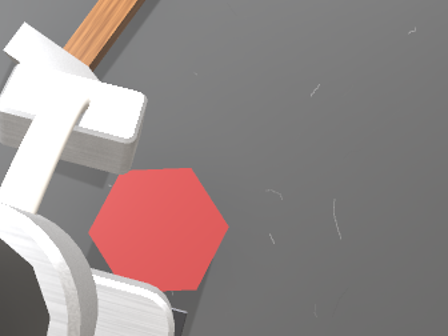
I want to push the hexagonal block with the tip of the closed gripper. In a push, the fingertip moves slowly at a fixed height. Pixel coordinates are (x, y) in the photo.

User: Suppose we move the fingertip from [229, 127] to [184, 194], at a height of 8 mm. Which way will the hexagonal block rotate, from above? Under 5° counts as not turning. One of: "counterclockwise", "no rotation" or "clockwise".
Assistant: no rotation
